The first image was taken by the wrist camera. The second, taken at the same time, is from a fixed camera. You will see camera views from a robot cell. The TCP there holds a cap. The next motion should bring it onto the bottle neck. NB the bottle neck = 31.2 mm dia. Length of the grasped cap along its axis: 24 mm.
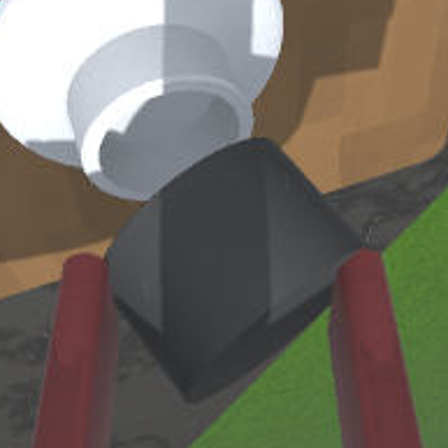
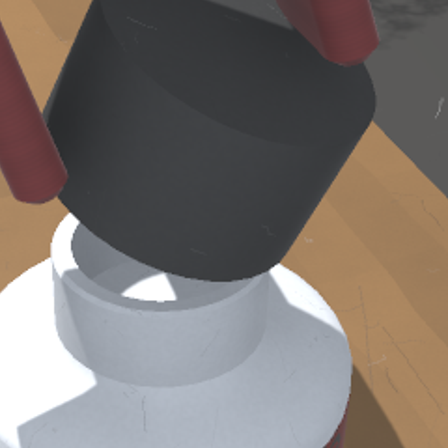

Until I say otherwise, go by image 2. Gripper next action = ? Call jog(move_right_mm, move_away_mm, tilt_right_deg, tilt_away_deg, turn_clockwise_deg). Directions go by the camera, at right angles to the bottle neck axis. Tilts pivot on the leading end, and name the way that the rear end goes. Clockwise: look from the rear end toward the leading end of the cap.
jog(-0.8, 3.5, -22, 4, 0)
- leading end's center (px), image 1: [191, 217]
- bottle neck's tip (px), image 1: [170, 145]
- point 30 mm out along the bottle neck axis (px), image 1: [224, 288]
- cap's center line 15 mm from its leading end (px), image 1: [247, 285]
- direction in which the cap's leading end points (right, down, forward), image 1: [-0.60, -0.72, 0.35]
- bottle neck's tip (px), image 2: [161, 243]
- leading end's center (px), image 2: [167, 179]
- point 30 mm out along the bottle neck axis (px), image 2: [163, 57]
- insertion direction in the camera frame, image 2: [-0.03, 0.77, 0.64]
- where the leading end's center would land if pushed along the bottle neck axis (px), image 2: [166, 258]
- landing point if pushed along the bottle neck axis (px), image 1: [169, 158]
